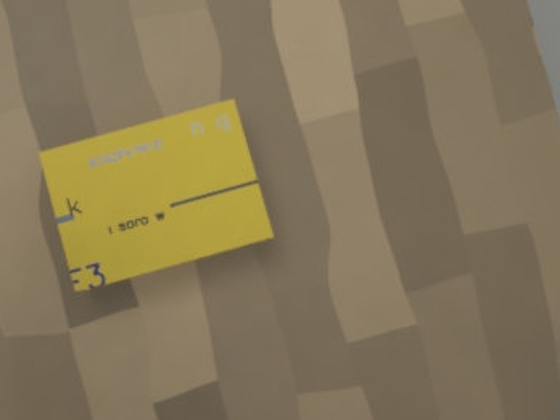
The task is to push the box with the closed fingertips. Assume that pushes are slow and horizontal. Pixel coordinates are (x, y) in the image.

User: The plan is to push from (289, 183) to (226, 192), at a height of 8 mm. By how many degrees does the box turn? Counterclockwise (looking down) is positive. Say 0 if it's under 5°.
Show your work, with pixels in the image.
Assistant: In the image, it goes mostly left.
The center of mass is at (158, 197).
The push's line passes through the center of mass.
Pushing left, through the center of mass, slides it with almost no turn.
Answer: 0
